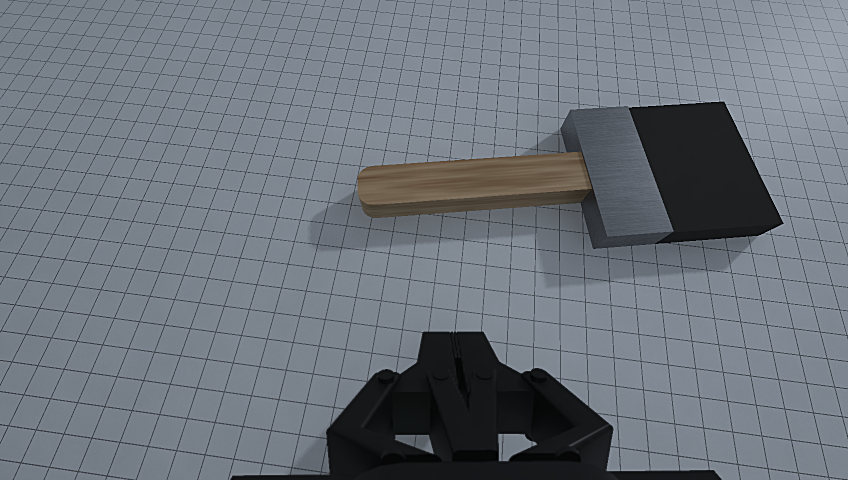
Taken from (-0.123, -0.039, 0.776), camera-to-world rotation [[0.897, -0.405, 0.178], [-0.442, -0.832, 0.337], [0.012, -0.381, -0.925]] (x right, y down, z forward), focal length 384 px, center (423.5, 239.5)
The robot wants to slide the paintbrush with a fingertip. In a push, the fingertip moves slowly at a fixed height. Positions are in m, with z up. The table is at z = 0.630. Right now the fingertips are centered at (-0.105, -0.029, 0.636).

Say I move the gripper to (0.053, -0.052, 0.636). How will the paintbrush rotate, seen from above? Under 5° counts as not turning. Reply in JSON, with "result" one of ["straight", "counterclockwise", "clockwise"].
{"result": "straight"}

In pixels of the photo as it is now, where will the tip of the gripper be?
(823, 223)
